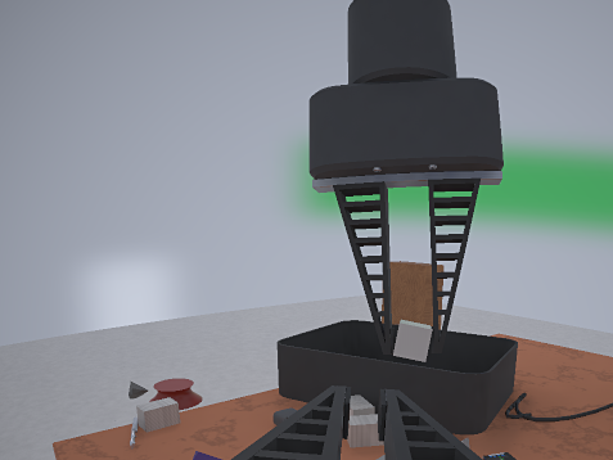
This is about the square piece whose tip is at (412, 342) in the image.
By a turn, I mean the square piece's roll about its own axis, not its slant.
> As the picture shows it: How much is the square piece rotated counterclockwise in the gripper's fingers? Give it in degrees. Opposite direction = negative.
-13

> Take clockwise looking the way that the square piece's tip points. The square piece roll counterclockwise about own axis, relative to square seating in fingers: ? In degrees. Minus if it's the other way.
13
